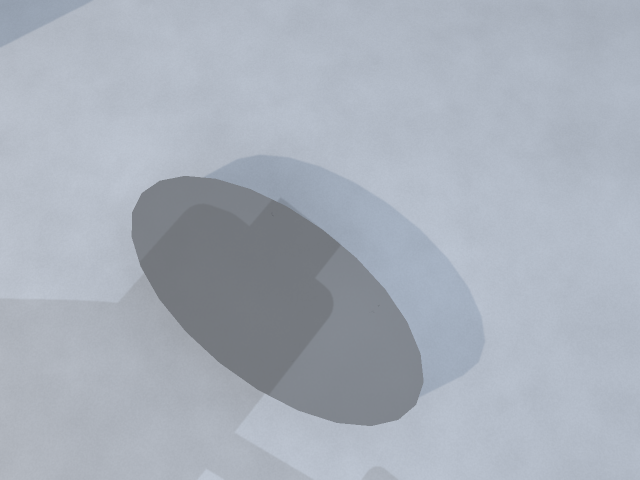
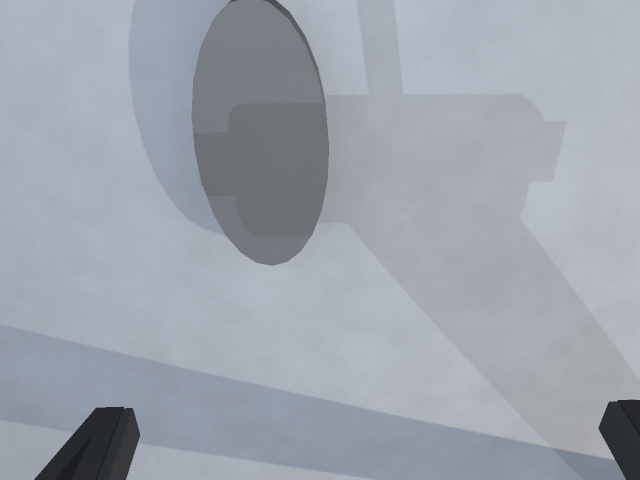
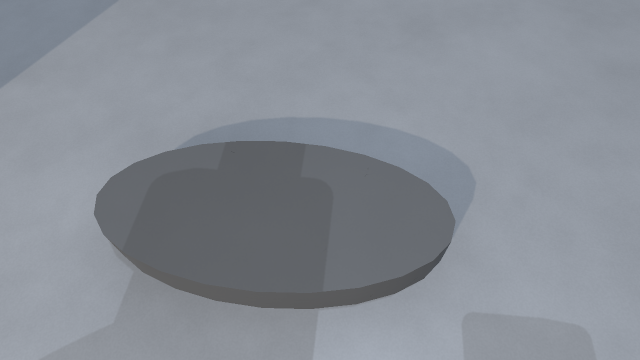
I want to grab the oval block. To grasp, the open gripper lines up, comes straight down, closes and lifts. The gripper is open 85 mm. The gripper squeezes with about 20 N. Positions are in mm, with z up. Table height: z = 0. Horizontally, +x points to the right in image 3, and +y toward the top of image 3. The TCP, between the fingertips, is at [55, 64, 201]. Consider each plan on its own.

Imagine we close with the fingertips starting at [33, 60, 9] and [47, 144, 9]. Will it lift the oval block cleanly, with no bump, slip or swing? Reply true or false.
true

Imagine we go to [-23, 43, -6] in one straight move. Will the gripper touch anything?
Yes

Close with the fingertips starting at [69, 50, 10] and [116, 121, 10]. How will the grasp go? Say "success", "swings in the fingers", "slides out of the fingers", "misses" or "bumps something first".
slides out of the fingers
